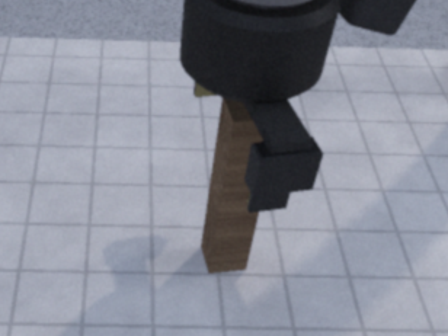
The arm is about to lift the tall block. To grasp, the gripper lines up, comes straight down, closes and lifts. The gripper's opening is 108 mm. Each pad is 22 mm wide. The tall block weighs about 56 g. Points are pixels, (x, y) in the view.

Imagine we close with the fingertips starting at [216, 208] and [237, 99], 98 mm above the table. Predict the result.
It's held firmly, and lifts cleanly.
